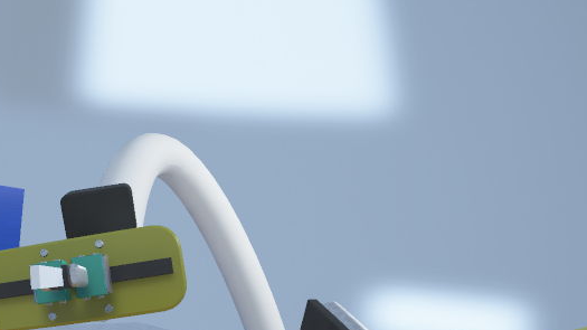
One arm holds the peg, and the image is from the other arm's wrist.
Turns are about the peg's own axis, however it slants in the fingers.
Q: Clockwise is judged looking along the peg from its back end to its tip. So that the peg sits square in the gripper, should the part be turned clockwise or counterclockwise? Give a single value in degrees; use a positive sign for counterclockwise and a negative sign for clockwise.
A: -4.9
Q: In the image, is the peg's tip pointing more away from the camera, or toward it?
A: Toward
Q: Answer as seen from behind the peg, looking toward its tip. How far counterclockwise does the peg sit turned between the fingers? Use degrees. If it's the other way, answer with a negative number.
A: 4.9
